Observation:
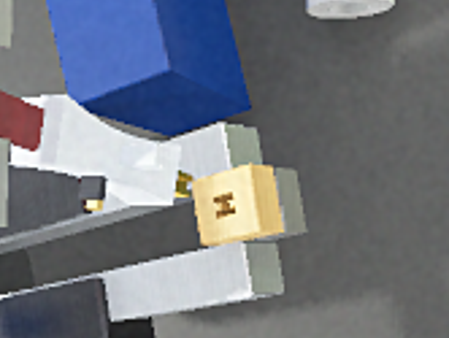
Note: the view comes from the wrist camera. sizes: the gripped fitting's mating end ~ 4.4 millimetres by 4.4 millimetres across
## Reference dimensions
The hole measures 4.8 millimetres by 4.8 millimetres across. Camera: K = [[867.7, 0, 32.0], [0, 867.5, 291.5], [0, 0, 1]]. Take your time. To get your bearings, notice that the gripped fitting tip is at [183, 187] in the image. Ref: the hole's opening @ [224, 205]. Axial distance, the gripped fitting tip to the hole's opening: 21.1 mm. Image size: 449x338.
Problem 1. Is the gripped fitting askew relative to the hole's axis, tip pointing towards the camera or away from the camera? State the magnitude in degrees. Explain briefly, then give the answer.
If it were straight, the gripped fitting would be seen about 33° from end-on
It's seen about 37° from end-on
Its tail end leans 37 - 33 = 4° away from the camera, so its tip points towards the camera
Final answer: Towards, 4°
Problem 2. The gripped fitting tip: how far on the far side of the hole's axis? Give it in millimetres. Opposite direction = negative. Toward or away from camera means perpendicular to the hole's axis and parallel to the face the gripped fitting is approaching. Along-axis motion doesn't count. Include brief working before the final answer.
Tip at [183, 187], hole at [224, 205]
Gap along the axis ≈ 21.1 mm
Pushed straight in, it lands at [236, 191]
Its miss has a component of 10.6 px towards the camera
Scale that way ≈ 4.09 px/mm
Offset = 10.6 / 4.09 = 2.6 mm
Final answer: -2.6
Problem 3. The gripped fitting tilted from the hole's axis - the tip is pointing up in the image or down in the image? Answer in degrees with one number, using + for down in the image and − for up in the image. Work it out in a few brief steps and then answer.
Tip at [183, 187]
30 mm back along its center line: [85, 149]
If it were straight, that would be at [89, 179]
The difference has a component of 29.9 px up in the image
At about 5.82 px/mm, that's 29.9 / 5.82 = 5.1 mm
Its tail end leans asin(5.1 / 30) = 10° that way, so its tip points down in the image
Final answer: 10
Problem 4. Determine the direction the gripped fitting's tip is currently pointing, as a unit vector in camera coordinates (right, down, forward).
[0.69, 0.13, 0.71]
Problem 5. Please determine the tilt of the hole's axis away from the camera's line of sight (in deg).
30°
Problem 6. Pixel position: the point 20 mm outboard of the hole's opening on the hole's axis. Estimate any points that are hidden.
[173, 202]
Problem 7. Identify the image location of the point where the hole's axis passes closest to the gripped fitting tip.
[170, 202]
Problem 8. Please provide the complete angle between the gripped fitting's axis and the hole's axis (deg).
10°
